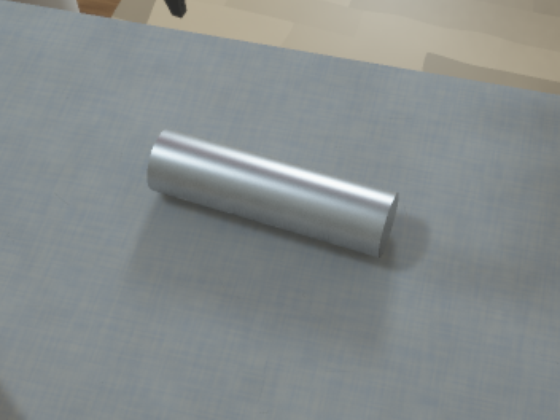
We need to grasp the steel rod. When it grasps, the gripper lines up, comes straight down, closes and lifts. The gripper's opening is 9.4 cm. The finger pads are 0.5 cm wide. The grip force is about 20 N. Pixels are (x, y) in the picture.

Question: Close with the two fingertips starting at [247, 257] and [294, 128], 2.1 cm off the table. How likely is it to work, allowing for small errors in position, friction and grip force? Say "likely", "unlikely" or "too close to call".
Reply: too close to call
